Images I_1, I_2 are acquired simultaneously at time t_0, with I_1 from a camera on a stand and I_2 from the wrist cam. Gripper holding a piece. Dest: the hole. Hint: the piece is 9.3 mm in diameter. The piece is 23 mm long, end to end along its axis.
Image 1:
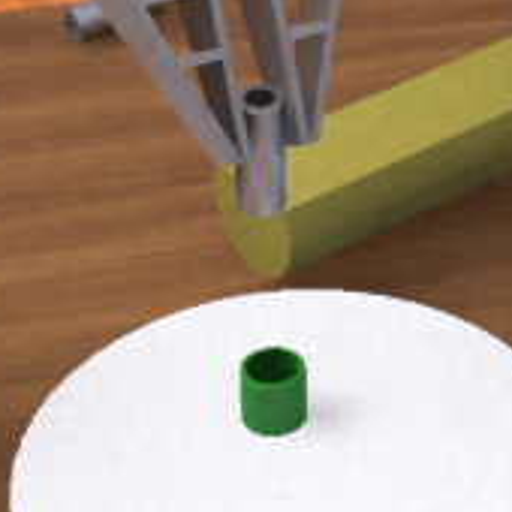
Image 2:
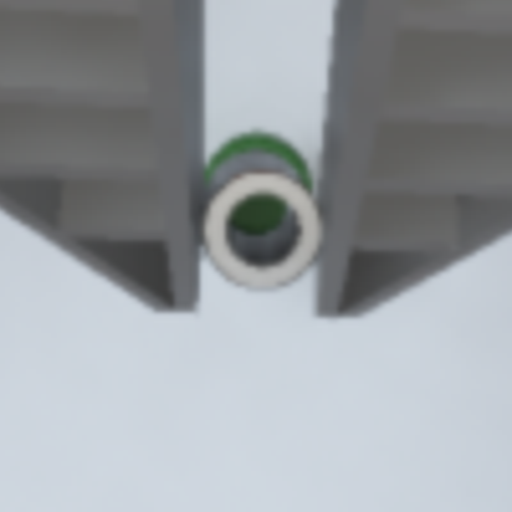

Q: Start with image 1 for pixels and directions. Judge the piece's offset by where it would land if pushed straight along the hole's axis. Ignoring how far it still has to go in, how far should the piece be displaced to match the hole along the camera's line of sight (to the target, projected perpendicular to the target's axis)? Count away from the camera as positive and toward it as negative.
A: -2.6 mm
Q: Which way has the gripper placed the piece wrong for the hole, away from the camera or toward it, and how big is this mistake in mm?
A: Away from the camera, 2.6 mm.
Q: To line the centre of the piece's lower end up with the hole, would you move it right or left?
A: Right
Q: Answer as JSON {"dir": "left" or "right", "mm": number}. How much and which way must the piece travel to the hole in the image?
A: {"dir": "right", "mm": 1.0}
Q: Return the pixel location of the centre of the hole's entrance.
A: (272, 366)
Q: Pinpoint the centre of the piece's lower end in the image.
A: (260, 202)
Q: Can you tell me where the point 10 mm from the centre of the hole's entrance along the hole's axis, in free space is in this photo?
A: (270, 324)
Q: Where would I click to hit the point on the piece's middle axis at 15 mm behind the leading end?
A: (260, 133)
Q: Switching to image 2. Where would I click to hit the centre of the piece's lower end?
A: (255, 203)
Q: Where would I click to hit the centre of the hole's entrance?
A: (256, 195)
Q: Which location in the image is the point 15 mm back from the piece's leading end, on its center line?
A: (260, 220)
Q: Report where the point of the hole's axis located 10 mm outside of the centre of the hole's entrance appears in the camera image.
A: (255, 204)
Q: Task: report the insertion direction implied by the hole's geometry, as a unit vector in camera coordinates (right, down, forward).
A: [-0.06, -0.07, 1.00]
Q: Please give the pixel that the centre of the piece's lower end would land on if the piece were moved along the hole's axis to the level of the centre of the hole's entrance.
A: (257, 169)
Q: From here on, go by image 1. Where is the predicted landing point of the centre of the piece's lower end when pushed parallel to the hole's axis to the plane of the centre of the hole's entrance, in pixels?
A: (266, 358)
